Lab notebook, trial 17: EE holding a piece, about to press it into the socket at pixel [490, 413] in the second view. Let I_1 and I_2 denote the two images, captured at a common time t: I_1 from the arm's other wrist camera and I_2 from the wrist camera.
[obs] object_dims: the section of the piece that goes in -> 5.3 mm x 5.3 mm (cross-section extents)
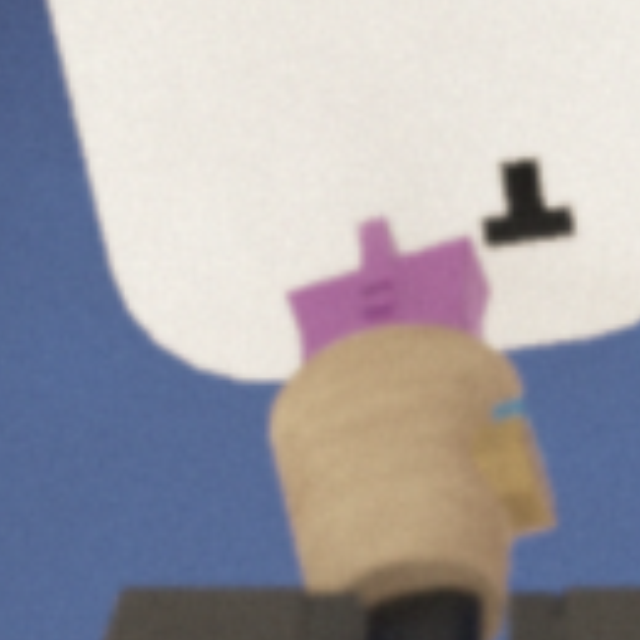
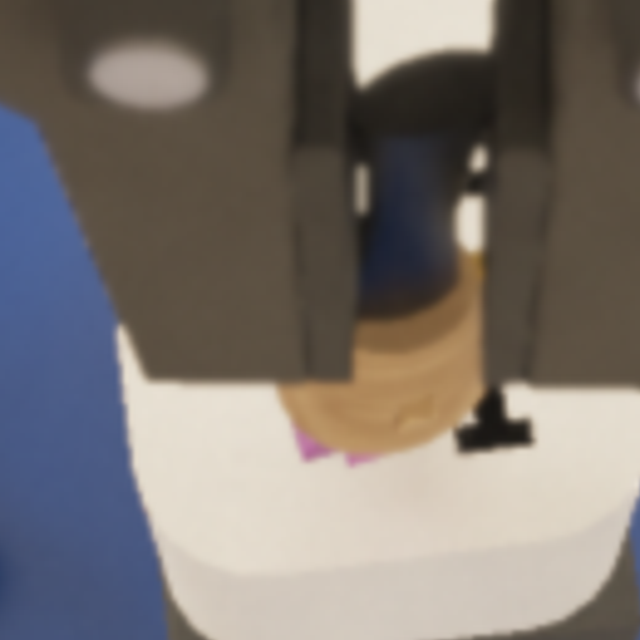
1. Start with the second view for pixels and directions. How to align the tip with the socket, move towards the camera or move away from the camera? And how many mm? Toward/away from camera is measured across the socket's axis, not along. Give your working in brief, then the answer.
The second view: tip at (371, 424), socket at (490, 413)
The first view: tip at (385, 250), socket at (524, 201)
Let g be the gap along the axis, d the offset away from the second view's camera, and s the offset to the right in the second view
s ≈ -8.7 mm
In the second view it looks -1.9 mm out along the axis: 0.32 g + 0.94 d + 0.07 s = -1.9
In the first view it looks 2.3 mm out along the axis: 0.42 g - 0.9 d + 0.12 s = 2.3
Solving: g = 2.9 mm, d = -2.4 mm
=> Away, 2.4 mm
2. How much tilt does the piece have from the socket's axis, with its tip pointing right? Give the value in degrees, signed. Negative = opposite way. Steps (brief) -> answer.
Tip at (371, 424)
50 mm back along its center line: (409, 217)
If it were straight, that would be at (367, 130)
The difference has a component of 47.7 px right
At about 18.53 px/mm, that's 47.7 / 18.53 = 2.6 mm
Its tail end leans asin(2.6 / 50) = 3° that way, so its tip points left
=> -3
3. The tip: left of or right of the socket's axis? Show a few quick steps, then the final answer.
Tip at (371, 424), socket at (490, 413)
Gap along the axis ≈ 2.8 mm
Pushed straight in, it lands at (371, 437)
Its miss has a component of 117.8 px left
Scale that way ≈ 13.47 px/mm
Offset = 117.8 / 13.47 = 8.7 mm
=> Left
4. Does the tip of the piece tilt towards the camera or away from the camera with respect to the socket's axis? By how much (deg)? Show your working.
Tip at (371, 424)
50 mm back along its center line: (409, 217)
If it were straight, that would be at (367, 130)
The difference has a component of 82.2 px towards the camera
At about 17.29 px/mm, that's 82.2 / 17.29 = 4.8 mm
Its tail end leans asin(4.8 / 50) = 6° that way, so its tip points away from the camera
=> Away, 6°
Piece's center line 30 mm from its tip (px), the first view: (405, 544)
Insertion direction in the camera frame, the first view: [-0.01, -0.47, 0.88]
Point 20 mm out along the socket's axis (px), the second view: (503, 316)
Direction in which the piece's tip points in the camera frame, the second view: [-0.05, 0.12, 0.99]
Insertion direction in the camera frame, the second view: [0.00, 0.21, 0.98]
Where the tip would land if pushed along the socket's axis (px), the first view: (385, 230)
